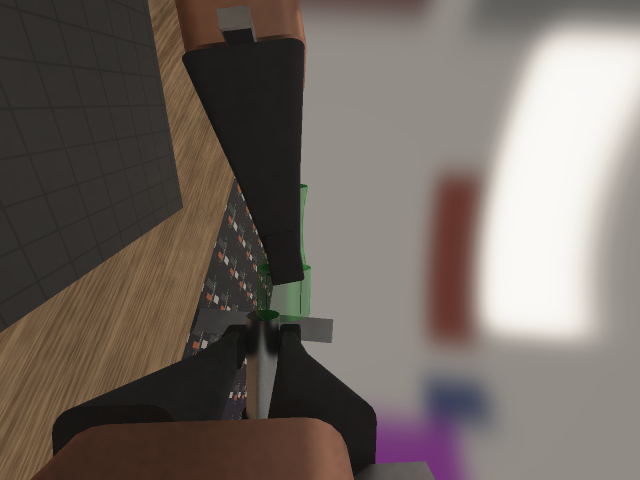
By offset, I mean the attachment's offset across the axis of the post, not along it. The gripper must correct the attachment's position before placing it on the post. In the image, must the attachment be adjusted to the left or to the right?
To the left
